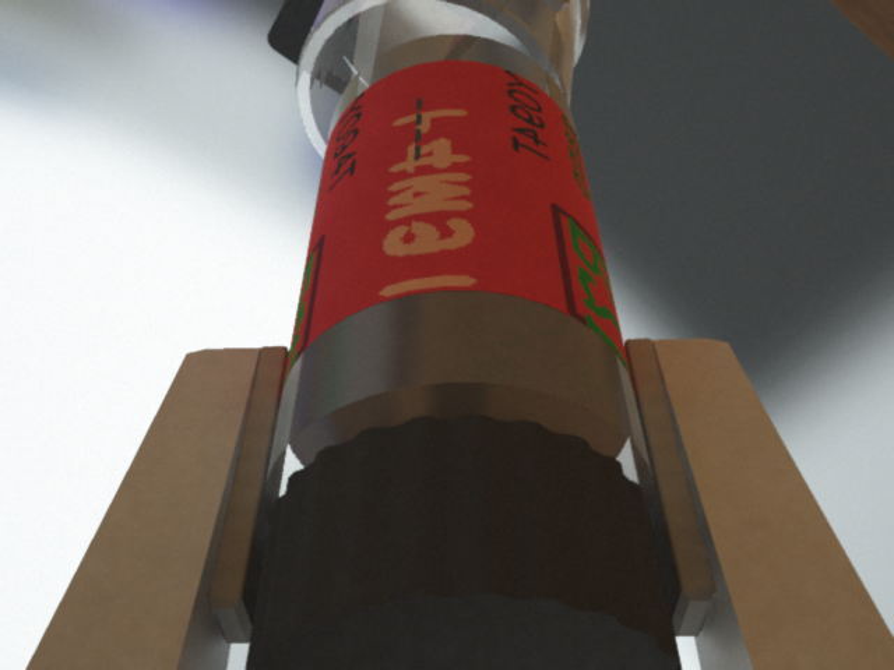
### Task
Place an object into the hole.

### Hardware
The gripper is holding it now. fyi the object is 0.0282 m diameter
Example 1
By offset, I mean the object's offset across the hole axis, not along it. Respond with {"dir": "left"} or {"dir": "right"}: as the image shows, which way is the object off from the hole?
{"dir": "right"}

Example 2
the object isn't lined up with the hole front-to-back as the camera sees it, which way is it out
forward, toward the camera

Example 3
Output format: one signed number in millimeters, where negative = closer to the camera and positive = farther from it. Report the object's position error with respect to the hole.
-6.9

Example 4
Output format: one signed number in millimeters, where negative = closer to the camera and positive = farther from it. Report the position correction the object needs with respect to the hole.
6.9

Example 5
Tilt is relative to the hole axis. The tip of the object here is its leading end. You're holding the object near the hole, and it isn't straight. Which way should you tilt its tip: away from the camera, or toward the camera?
toward

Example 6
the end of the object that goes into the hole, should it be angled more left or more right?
right

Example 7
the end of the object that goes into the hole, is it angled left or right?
left
